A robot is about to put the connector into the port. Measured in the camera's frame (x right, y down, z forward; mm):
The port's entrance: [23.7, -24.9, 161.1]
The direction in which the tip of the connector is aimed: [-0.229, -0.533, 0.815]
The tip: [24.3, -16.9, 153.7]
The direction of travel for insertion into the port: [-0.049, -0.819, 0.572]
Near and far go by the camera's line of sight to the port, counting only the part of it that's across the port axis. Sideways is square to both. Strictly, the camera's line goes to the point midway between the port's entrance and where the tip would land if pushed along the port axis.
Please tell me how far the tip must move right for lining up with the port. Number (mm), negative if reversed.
0

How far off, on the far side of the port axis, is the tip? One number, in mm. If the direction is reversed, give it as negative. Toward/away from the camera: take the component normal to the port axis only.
-1

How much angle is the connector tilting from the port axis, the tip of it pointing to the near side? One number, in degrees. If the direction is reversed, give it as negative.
-19

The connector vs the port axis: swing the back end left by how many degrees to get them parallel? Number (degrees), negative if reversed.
+15
